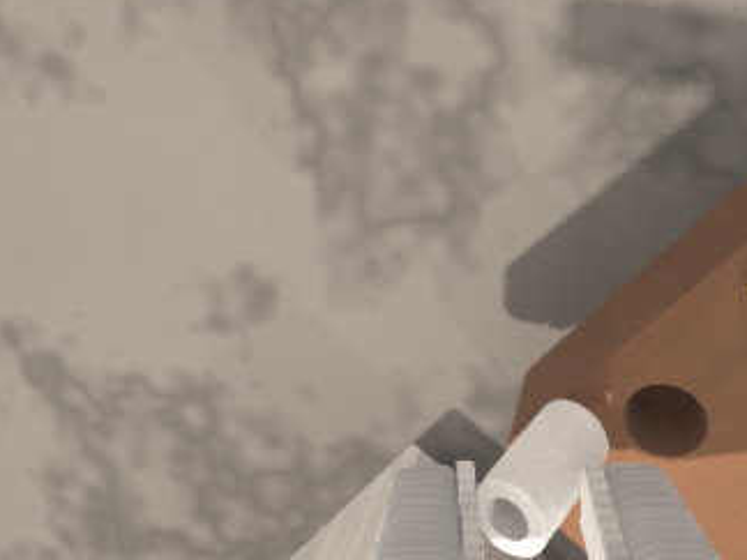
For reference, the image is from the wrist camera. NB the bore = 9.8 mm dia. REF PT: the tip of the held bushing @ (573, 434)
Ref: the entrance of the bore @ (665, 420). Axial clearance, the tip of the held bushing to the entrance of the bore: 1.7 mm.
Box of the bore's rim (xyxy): [623, 384, 708, 456]
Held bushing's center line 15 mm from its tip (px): (513, 512)
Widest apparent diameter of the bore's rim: 86 px
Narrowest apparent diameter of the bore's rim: 70 px
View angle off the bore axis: 35°
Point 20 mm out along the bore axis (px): (663, 544)
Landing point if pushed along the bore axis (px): (574, 425)
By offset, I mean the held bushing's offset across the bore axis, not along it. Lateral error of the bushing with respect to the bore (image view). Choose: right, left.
Left
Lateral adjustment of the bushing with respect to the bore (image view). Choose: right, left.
Right
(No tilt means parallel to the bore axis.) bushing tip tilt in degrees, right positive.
20
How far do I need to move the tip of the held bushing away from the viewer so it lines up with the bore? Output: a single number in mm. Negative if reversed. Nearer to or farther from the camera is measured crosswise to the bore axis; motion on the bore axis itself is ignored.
-3
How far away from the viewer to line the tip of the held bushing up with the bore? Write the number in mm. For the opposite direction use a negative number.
-3
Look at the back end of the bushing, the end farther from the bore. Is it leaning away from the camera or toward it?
Away
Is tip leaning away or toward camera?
toward
